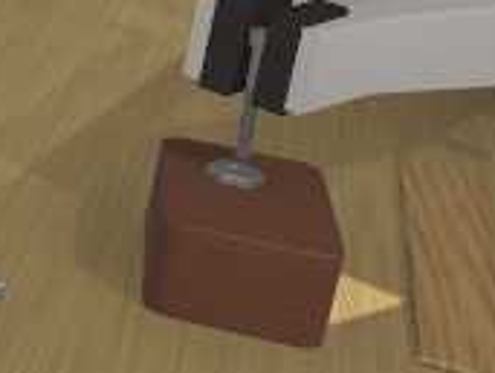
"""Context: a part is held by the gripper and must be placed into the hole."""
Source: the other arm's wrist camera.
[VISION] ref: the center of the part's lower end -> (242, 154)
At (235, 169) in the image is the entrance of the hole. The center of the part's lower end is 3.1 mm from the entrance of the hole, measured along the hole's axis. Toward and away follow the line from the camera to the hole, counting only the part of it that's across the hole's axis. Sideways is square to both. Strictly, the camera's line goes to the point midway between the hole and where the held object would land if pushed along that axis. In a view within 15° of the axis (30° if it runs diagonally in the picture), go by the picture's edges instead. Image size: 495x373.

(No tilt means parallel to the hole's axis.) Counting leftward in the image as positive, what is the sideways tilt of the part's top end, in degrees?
3°

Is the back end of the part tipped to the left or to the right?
left

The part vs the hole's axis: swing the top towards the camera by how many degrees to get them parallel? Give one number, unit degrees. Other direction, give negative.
-1
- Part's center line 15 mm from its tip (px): (254, 82)
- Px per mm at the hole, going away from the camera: 1.7
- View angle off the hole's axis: 71°
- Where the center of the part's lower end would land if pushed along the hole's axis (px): (238, 168)
